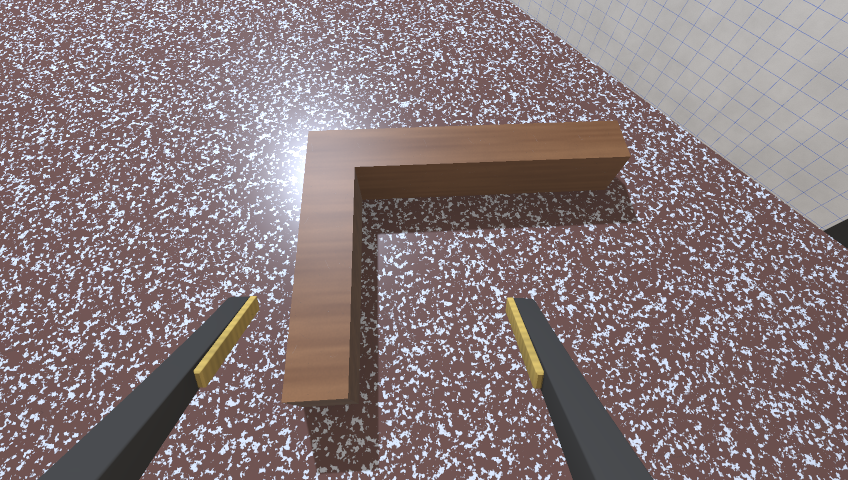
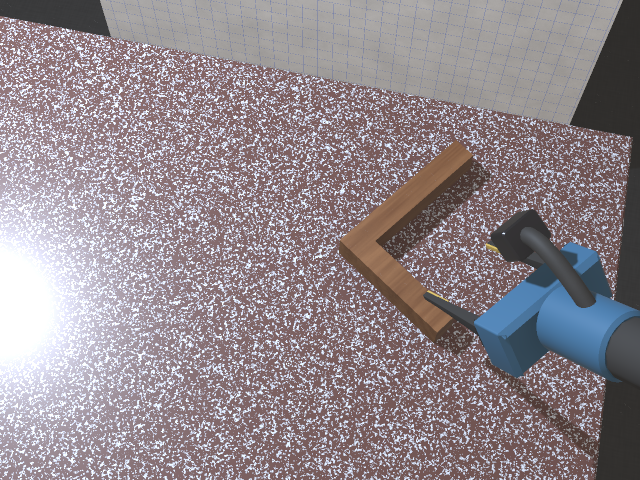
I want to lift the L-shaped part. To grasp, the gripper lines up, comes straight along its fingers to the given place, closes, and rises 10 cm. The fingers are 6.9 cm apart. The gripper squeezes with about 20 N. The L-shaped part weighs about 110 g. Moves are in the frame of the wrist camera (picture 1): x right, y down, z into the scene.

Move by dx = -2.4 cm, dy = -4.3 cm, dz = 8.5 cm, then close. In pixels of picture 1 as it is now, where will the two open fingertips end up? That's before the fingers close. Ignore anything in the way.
(283, 188) and (421, 190)

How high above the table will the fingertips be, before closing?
2.0 cm

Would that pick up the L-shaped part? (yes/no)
yes

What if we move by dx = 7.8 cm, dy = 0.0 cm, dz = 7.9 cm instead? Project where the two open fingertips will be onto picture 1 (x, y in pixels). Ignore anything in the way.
(489, 275) and (630, 276)

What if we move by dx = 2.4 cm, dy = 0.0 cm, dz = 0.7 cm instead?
(351, 296) and (581, 298)
